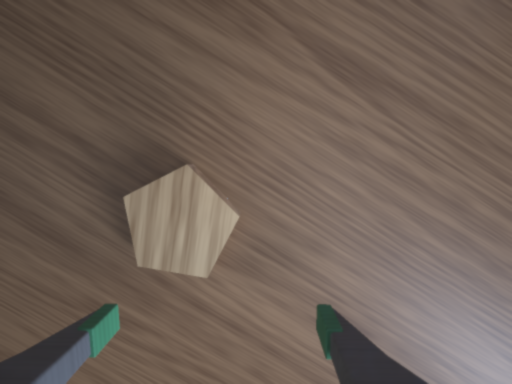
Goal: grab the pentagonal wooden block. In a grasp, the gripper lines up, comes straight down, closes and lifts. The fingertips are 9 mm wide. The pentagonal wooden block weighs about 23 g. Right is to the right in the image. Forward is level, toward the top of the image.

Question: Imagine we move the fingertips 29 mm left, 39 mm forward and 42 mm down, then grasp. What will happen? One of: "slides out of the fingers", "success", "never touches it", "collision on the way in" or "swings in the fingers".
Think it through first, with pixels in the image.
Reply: Open fingertips: (106, 210) and (253, 210)
Their height above the table: 8 mm
Way in: clear.
The fingers overlap it by 5 mm from their tips.
Width at the pads: 65 mm
Once gripped, the pads press on it about 5° from head-on.
Weight: about 23 g
Center of mass: (182, 222), 8 mm horizontally from the middle of where it's gripped
The pads can hold that.
Answer: success

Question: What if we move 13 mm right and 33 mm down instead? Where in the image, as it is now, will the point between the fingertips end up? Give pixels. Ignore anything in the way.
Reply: (249, 282)

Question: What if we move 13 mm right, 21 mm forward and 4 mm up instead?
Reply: (245, 275)
